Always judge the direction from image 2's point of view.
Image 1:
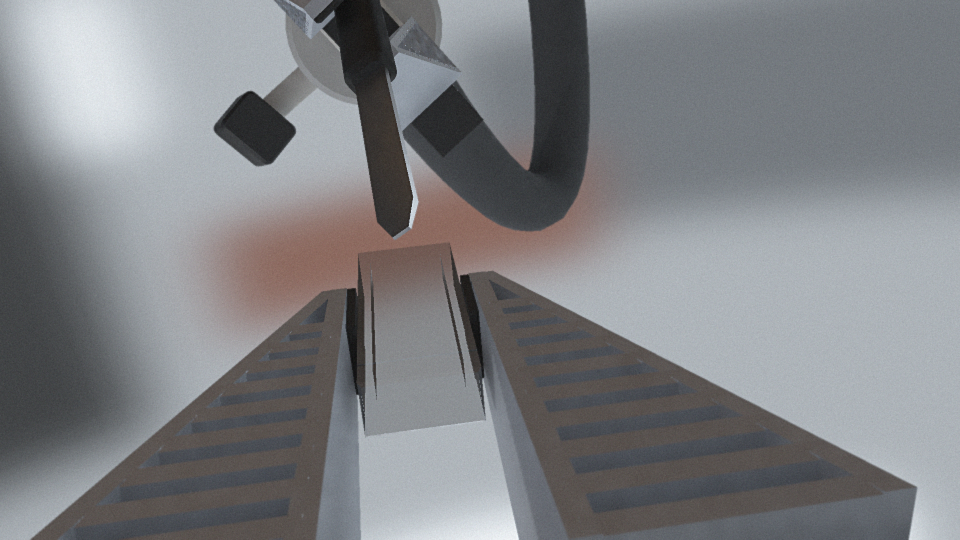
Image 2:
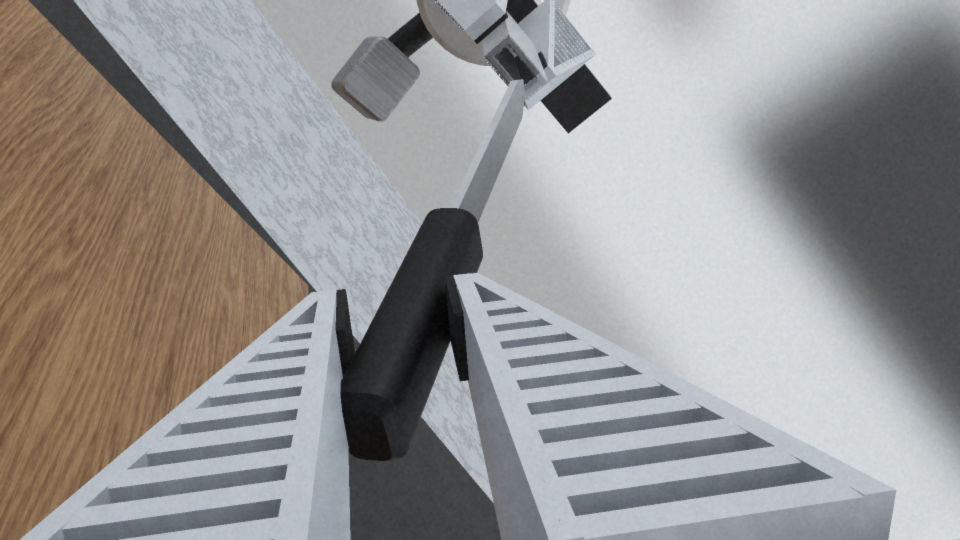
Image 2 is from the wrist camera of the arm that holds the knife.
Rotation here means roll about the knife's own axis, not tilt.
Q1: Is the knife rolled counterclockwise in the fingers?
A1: Yes
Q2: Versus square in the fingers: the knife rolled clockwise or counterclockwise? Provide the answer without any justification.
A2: Counterclockwise
